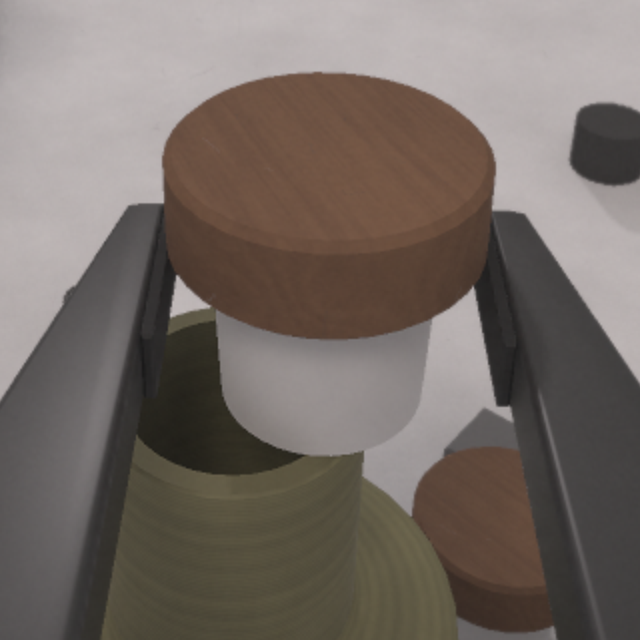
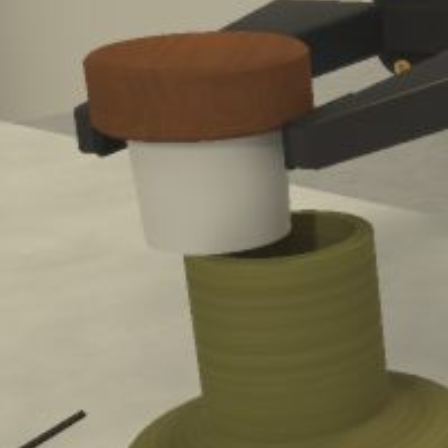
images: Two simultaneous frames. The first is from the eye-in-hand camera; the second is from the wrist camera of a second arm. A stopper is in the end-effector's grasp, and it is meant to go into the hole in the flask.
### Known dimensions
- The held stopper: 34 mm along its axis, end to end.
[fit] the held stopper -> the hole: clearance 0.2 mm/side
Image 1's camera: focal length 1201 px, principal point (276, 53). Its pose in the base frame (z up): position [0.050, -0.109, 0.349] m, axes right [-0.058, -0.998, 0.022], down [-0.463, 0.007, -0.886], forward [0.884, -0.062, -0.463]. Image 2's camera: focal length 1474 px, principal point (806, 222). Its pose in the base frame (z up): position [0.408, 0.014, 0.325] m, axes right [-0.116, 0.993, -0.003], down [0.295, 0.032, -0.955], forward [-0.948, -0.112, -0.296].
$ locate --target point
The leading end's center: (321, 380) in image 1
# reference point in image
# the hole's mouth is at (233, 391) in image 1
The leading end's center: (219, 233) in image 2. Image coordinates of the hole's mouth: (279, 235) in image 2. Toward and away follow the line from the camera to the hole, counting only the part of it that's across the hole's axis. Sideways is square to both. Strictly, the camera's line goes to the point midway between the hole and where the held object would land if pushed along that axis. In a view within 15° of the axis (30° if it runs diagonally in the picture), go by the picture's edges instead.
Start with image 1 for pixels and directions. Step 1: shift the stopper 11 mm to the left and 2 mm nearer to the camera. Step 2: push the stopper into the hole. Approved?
Yes. It's already straight, so go ahead.
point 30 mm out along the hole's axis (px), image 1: (234, 189)
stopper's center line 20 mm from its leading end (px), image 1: (325, 251)
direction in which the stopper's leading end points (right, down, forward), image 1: [-0.01, 0.89, 0.46]
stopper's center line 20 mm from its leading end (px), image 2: (207, 128)
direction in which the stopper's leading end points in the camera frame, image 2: [-0.01, 0.95, 0.30]
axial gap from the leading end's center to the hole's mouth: 0 mm
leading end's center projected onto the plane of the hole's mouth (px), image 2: (219, 235)
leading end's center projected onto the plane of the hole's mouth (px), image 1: (321, 382)

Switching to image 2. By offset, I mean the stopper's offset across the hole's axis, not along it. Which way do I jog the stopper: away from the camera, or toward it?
toward
